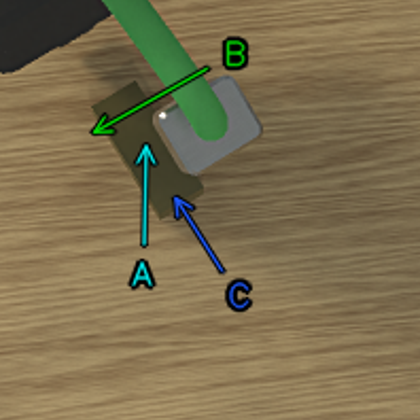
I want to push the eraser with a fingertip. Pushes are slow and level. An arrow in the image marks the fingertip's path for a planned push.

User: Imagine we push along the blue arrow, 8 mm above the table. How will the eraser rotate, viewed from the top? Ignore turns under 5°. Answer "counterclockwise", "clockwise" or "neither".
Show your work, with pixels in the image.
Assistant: The push goes from (222, 271) to (175, 198).
In the image, it goes mostly up.
The center of mass is at (147, 150).
The push's line passes through the center of mass.
Pushing up, through the center of mass, slides it with almost no turn.
Answer: neither
